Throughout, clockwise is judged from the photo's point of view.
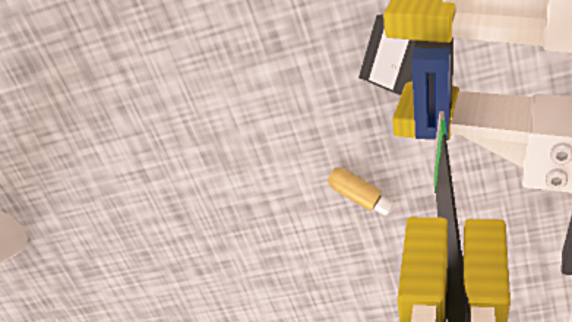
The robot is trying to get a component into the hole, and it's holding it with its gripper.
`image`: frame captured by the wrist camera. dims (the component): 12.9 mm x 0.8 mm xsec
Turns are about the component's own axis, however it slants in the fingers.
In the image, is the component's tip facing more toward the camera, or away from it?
Away
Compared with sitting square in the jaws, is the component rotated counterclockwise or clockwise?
Clockwise
